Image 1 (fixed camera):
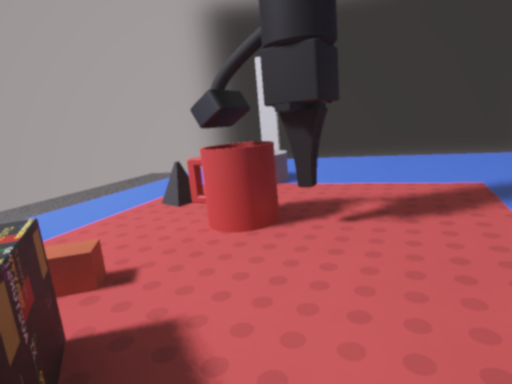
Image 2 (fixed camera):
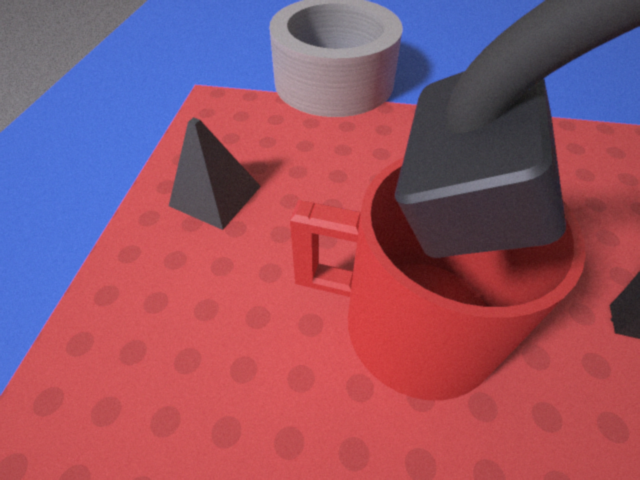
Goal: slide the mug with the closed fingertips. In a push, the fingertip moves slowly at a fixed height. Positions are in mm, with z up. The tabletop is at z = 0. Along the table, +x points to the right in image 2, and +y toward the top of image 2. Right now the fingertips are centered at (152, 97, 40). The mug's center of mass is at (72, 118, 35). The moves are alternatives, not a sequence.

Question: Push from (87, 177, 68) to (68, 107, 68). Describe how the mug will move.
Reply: It slides along with almost no turn.

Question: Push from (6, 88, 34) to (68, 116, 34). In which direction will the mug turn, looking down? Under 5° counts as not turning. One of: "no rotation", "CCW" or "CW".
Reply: no rotation

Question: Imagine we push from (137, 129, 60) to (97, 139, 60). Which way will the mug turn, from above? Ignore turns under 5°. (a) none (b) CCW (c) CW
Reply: b

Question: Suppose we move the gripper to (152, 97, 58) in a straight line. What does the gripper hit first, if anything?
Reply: Nothing

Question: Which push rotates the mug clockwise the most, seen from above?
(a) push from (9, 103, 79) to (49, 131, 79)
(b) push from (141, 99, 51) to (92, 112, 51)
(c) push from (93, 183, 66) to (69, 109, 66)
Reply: (a)
